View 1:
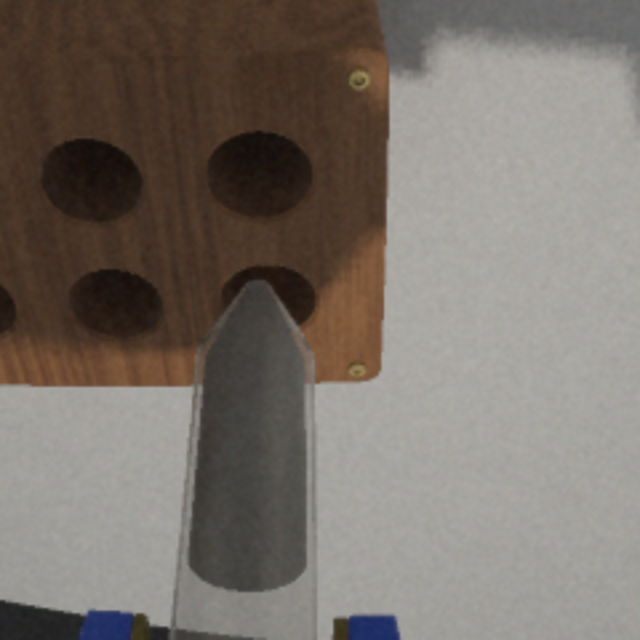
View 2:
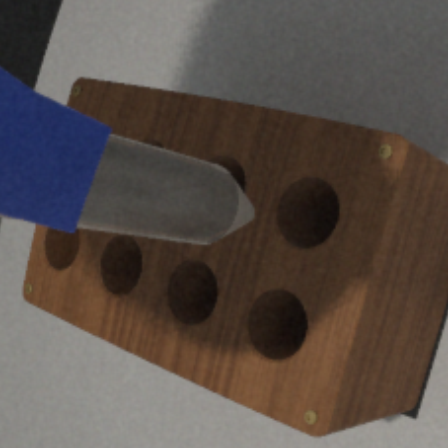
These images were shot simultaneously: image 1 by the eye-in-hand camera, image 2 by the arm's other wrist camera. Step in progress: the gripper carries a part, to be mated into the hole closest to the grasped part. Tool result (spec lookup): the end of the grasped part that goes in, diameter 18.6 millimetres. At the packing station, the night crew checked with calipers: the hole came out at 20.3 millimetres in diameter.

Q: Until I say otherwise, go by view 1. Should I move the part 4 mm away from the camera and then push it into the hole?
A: No. That move goes the wrong way. Move the part 4 mm toward the camera. Then slide it straight in.
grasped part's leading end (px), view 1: (257, 289)
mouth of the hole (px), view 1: (259, 178)
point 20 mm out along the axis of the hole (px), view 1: (256, 246)
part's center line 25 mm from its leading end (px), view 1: (253, 401)
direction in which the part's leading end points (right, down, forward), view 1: [0.05, -0.59, 0.80]
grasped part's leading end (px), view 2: (247, 213)
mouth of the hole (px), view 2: (305, 212)
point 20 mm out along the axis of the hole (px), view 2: (266, 201)
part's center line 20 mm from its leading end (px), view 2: (196, 202)
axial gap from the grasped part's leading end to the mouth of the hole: 27 mm
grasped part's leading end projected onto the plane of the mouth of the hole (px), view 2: (302, 225)
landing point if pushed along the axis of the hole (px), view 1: (260, 194)

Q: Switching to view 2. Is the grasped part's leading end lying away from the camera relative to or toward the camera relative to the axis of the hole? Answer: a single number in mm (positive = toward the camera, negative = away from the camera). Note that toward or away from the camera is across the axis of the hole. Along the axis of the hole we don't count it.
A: 0
